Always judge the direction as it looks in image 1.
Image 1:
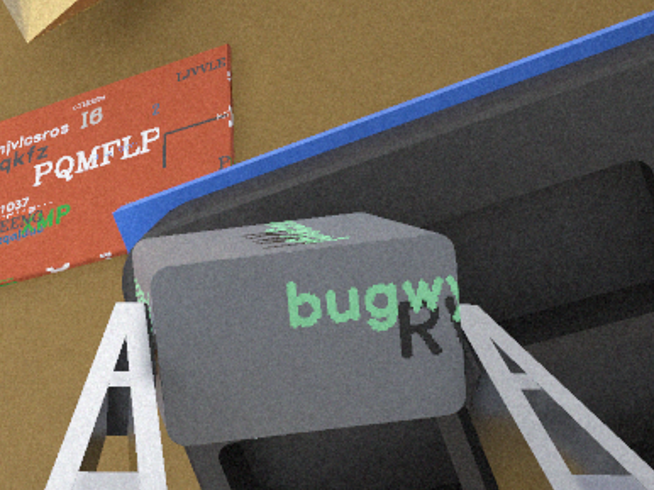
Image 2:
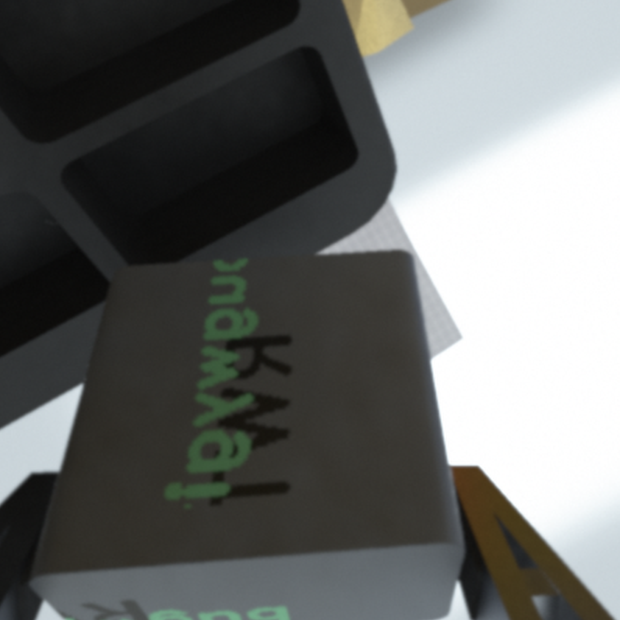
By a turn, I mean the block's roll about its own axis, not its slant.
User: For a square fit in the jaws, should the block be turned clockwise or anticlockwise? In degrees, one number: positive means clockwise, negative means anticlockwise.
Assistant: 7.3
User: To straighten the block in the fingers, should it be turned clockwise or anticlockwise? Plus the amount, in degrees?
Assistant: 7.3 deg clockwise
